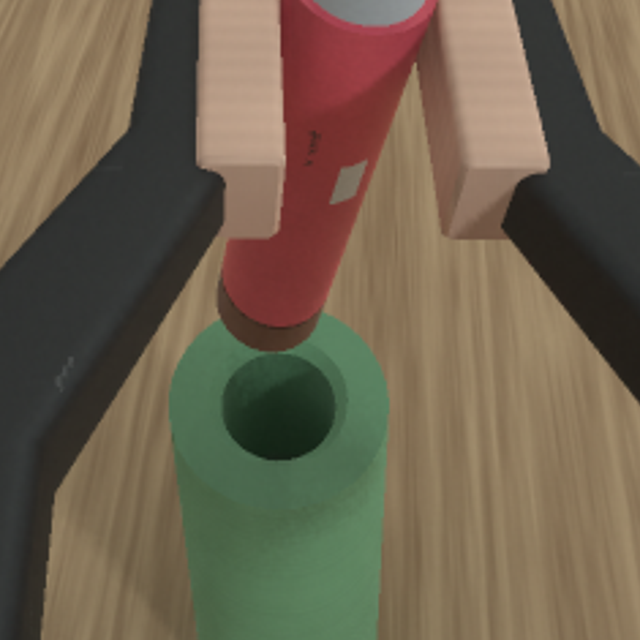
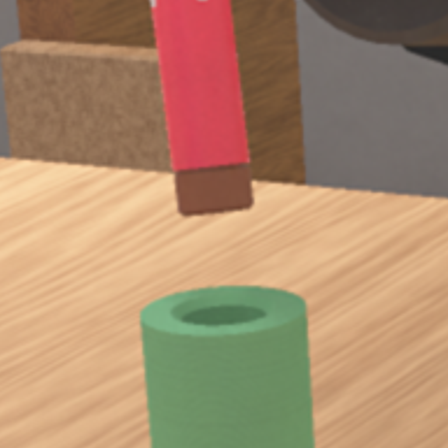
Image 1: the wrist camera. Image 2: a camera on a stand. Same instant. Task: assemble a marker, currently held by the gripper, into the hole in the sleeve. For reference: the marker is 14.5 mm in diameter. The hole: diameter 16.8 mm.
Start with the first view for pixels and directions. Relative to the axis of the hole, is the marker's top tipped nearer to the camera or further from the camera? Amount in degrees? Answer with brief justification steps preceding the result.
Bottom at (267,302)
50 mm back along its center line: (329,91)
If it were straight, that would be at (255,22)
The difference has a component of 60.5 px nearer to the camera
At about 6.16 px/mm, that's 60.5 / 6.16 = 9.8 mm
Its top leans asin(9.8 / 50) = 11° that way, so its bottom points further from the camera
Answer: Nearer, 11°

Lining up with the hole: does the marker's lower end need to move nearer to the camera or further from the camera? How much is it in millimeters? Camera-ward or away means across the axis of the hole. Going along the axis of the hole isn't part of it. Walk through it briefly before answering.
The first view: bottom at (267,302), hole at (278,397)
The second view: bottom at (216,213), hole at (223,309)
Let g be the gap along the axis, d the offset away from the first view's camera, and s the offset to the right in the first view
s ≈ -0.9 mm
In the first view it looks 11.9 mm out along the axis: 0.53 g + 0.85 d = 11.9
In the second view it looks 18.2 mm out along the axis: 0.96 g - 0.26 d + 0.13 s = 18.2
Solving: g = 19.6 mm, d = 1.8 mm
Answer: Nearer, 1.8 mm

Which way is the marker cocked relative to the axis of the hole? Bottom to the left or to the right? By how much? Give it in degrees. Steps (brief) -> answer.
Bottom at (267,302)
50 mm back along its center line: (329,91)
If it were straight, that would be at (255,22)
The difference has a component of 69.2 px to the right
At about 9.1 px/mm, that's 69.2 / 9.1 = 7.6 mm
Its top leans asin(7.6 / 50) = 9° that way, so its bottom points to the left
Answer: Left, 9°

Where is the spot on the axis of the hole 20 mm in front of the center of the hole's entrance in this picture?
(274,311)

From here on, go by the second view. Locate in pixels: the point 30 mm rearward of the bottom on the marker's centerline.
(197,53)

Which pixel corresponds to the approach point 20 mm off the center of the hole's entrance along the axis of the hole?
(216,208)

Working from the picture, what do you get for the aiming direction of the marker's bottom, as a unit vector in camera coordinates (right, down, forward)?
[0.11, 0.98, 0.15]

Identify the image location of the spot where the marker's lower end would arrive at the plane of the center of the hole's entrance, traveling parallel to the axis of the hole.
(224,312)

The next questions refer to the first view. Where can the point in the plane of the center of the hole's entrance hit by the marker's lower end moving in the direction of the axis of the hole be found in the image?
(271,387)

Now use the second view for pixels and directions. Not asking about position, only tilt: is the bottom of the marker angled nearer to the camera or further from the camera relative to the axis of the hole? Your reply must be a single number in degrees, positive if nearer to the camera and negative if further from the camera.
+14
